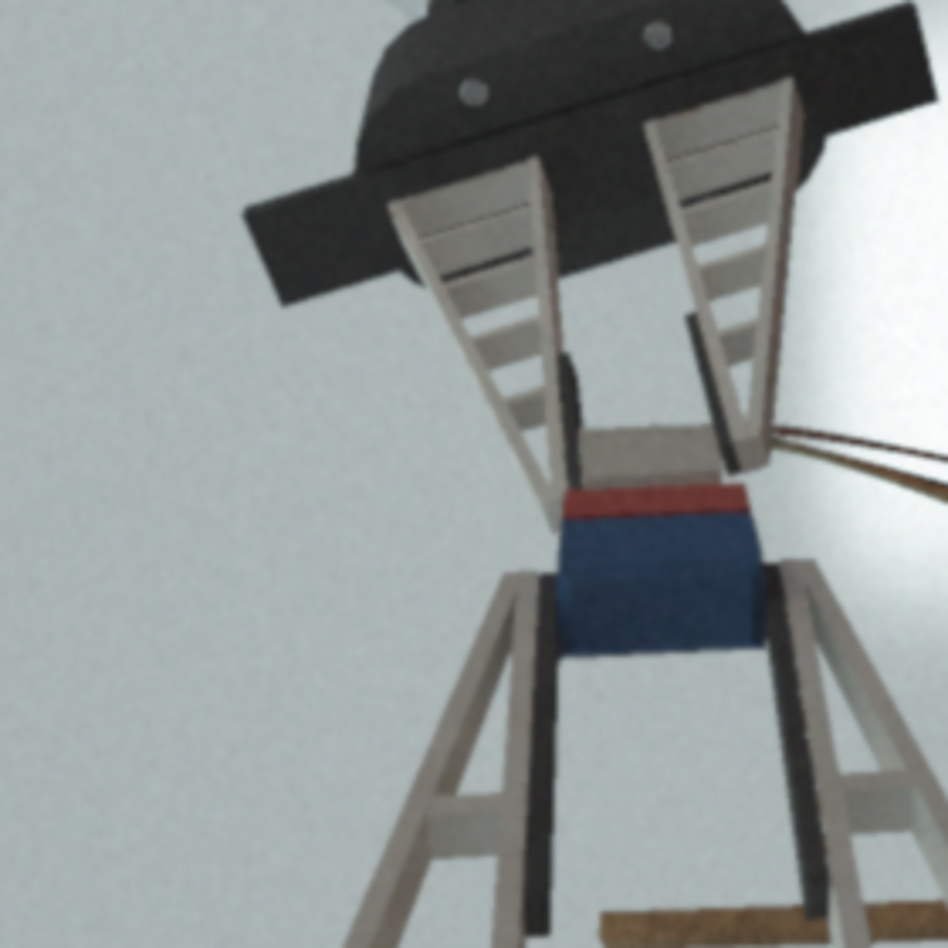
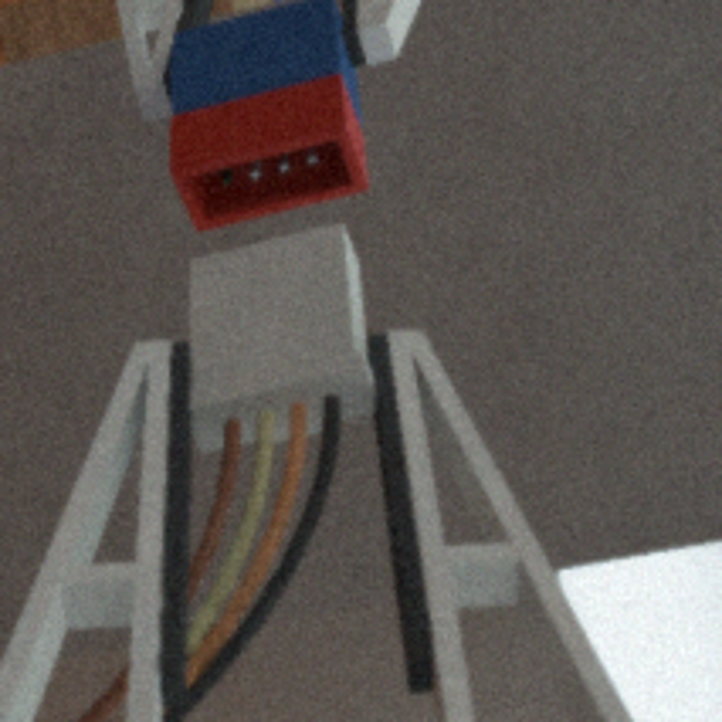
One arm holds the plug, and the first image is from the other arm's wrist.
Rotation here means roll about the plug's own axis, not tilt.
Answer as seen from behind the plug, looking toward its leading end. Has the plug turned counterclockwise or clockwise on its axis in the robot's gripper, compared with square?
Counterclockwise

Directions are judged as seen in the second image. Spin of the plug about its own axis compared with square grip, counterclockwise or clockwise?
Counterclockwise

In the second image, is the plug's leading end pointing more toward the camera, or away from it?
Away

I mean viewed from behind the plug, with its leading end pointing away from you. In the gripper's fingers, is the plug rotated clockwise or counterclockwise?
Counterclockwise
